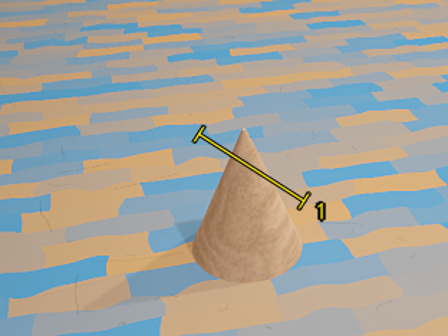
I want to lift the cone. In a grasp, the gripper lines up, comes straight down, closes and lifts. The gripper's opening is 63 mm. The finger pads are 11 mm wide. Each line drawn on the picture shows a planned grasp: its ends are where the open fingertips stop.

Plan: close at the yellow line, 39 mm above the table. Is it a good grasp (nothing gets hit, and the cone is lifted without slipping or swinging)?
Yes.
